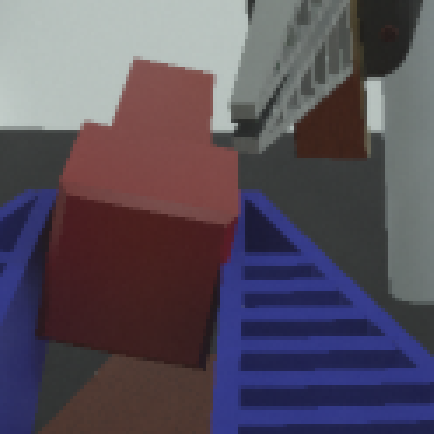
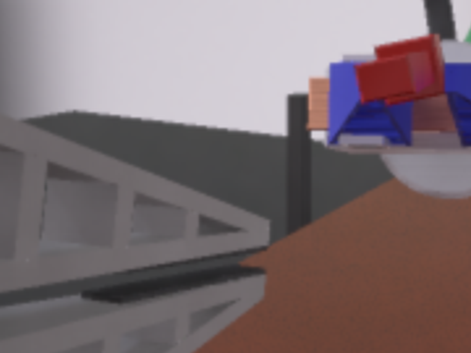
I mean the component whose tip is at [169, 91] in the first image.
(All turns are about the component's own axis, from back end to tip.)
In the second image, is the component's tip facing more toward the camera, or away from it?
Toward
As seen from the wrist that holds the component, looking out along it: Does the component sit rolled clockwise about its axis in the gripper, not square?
Yes
